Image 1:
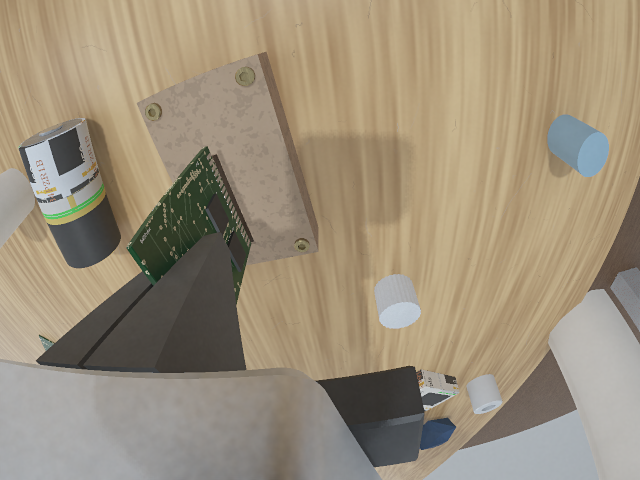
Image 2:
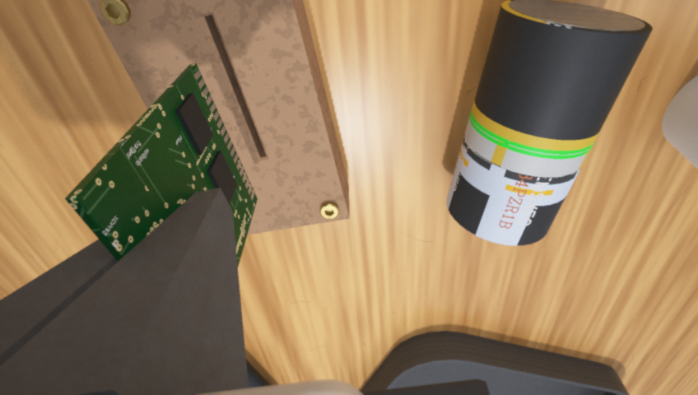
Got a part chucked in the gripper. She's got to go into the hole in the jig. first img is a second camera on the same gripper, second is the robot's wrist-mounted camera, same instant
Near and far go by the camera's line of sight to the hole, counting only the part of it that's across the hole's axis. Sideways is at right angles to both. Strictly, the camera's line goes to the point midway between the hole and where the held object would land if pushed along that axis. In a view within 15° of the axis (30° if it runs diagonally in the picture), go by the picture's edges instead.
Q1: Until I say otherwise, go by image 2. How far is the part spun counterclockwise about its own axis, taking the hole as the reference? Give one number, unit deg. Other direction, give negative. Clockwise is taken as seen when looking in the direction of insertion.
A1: +1
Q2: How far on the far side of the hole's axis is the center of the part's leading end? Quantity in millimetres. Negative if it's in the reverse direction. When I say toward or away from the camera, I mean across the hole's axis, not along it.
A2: +7
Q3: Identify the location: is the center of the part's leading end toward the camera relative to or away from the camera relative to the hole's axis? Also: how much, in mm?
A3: 7 mm away
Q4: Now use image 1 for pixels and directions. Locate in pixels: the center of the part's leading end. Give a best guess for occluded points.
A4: (228, 198)
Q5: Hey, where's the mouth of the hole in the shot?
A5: (233, 202)
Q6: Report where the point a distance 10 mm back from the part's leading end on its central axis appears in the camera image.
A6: (221, 215)
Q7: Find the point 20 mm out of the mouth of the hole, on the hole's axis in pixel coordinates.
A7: (220, 234)
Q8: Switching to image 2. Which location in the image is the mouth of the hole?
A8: (238, 95)
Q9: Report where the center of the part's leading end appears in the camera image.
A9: (227, 139)
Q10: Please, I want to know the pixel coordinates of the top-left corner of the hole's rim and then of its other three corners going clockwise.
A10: (203, 17), (211, 15), (266, 157), (260, 158)
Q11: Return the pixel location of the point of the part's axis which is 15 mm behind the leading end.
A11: (211, 172)
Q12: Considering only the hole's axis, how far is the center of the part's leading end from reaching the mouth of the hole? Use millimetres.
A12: 10 mm
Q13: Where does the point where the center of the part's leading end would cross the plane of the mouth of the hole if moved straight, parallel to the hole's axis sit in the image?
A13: (236, 121)
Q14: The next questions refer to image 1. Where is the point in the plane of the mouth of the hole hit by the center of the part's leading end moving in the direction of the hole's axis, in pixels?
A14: (235, 184)
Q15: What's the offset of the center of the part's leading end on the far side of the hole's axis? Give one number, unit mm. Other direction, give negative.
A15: -7
